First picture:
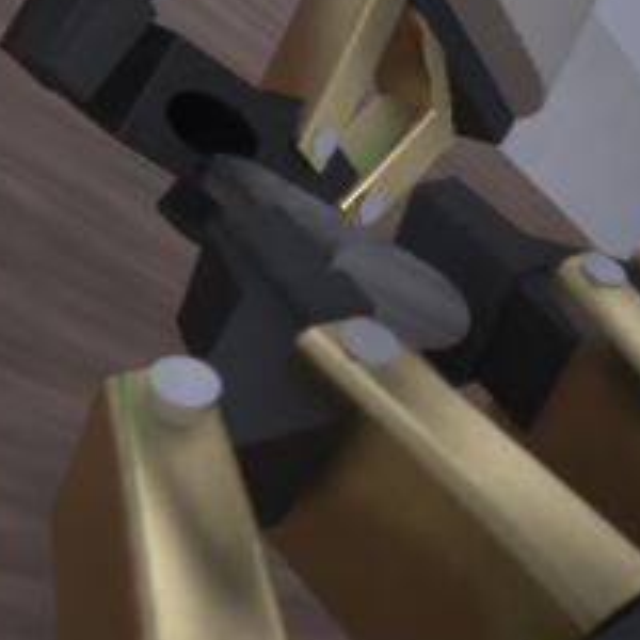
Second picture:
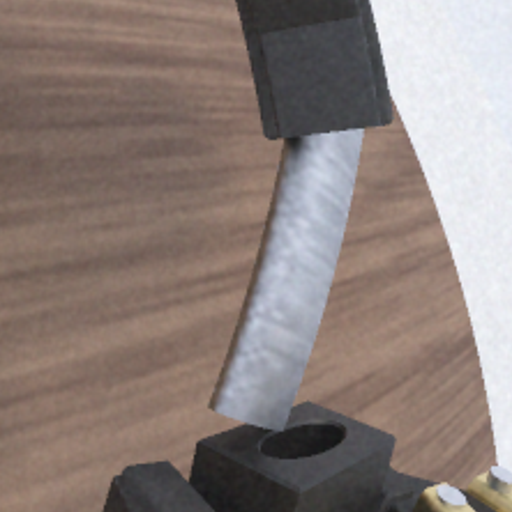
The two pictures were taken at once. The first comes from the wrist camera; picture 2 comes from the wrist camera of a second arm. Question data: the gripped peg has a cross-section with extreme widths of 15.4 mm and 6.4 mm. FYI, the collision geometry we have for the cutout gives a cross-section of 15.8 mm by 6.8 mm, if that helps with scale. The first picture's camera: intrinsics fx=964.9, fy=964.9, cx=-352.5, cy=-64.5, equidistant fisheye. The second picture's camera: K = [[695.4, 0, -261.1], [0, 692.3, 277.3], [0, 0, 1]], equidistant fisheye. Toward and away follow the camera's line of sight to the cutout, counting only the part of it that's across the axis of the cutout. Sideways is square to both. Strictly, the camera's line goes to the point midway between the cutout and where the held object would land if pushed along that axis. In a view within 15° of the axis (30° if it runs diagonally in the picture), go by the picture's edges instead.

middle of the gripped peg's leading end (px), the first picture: [248, 189]
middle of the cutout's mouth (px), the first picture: [214, 130]
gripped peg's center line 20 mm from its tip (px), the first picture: [300, 226]
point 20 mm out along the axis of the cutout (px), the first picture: [302, 187]
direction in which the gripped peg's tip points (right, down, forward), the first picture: [0.32, 0.06, 0.94]
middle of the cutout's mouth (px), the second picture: [305, 437]
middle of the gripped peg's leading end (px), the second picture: [247, 418]
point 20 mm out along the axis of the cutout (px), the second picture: [334, 254]
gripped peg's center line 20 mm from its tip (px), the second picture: [305, 235]
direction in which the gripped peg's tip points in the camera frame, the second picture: [-0.29, 0.95, 0.13]
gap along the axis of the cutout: 3 mm
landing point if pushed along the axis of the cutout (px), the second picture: [242, 441]
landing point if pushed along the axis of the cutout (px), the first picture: [238, 182]
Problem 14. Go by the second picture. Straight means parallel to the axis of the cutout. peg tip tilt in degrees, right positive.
-10.1
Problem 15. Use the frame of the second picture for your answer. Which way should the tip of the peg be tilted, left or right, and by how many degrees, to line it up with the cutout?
Right, 10.1 degrees
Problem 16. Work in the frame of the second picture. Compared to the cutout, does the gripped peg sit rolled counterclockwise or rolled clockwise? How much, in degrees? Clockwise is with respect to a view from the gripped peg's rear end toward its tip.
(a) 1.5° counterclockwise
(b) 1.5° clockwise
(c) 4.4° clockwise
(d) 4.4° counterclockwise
d
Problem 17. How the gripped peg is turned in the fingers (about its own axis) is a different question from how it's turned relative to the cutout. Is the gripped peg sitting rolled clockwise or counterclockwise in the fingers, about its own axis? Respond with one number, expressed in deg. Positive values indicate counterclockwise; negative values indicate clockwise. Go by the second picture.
-27.0
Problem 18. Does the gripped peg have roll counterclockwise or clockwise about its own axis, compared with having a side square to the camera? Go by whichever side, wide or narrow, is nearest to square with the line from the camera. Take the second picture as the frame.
clockwise
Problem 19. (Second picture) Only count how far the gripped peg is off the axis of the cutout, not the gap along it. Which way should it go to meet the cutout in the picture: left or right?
Right
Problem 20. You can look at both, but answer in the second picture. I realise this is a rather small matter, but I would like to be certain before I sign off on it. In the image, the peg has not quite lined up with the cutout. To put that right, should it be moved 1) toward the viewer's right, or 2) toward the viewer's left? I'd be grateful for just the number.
1
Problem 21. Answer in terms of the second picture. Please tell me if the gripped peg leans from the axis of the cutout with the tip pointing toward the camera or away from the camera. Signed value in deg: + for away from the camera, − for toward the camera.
-15.9
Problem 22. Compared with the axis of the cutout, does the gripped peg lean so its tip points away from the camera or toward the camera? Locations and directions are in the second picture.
toward
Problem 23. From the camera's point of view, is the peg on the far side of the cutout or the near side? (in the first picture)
The far side
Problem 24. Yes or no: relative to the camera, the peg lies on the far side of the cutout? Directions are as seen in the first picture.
Yes
